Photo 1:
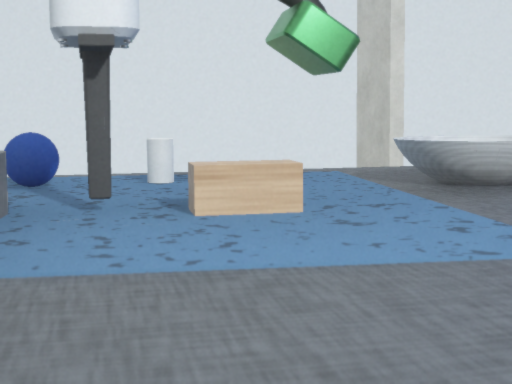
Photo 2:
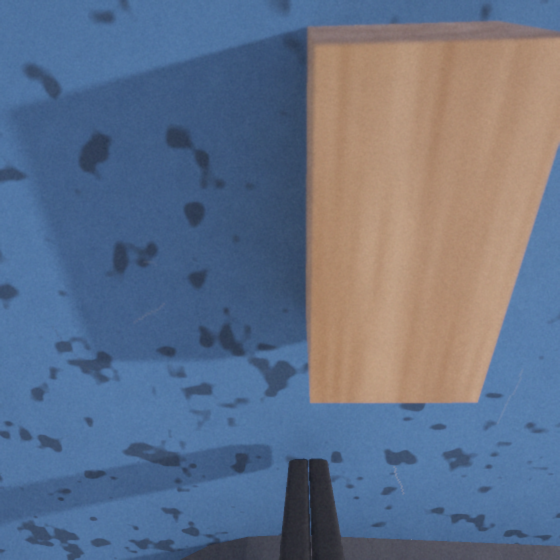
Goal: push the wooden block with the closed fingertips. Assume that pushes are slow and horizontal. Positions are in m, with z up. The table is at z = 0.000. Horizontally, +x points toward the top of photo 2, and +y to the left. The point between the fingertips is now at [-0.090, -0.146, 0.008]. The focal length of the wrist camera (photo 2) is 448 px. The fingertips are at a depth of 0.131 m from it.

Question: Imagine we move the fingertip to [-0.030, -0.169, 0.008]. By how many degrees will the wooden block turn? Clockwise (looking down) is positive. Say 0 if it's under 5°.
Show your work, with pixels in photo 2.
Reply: The push goes from [308, 469] to [429, 302].
In photo 2, it goes mostly up.
The center of mass is at [397, 225]. Projected to the push's height, it's at [391, 211].
The push's line passes right of the center of mass.
Pushing up, right of the center of mass, turns it counterclockwise.
Answer: -11
